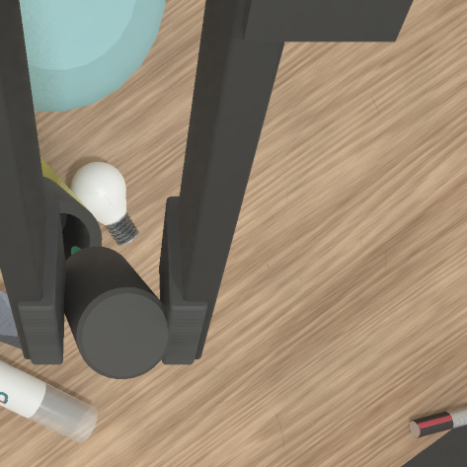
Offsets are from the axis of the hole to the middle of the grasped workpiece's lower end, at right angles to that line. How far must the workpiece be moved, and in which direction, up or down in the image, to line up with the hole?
1.6 mm up
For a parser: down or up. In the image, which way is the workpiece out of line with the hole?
down
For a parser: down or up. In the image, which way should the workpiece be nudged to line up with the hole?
up
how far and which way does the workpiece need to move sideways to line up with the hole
3.0 mm left
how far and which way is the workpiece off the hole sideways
3.0 mm right
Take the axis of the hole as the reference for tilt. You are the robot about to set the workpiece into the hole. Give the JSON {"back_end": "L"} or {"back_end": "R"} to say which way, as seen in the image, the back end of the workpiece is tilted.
{"back_end": "L"}
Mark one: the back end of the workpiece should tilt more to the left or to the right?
right
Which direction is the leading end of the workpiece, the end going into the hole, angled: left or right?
right
